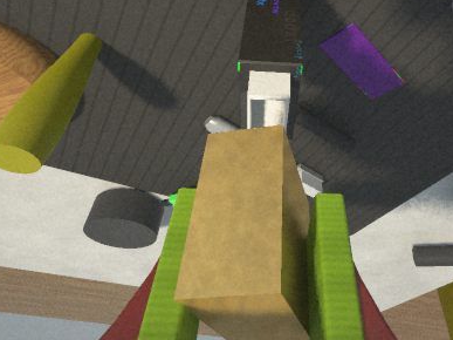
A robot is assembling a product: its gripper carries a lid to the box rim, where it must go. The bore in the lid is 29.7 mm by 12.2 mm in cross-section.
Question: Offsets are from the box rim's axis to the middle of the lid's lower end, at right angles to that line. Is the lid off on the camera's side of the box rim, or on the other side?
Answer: the camera's side

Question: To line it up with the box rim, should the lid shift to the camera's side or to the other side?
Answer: the other side

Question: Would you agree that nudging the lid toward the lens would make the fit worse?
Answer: Yes

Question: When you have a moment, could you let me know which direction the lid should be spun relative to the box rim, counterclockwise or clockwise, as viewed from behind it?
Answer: Clockwise

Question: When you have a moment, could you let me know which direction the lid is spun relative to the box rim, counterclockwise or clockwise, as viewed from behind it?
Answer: Counterclockwise

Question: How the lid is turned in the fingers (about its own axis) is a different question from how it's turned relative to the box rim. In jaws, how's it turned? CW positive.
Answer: -15.5°

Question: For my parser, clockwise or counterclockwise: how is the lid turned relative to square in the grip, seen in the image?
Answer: counterclockwise
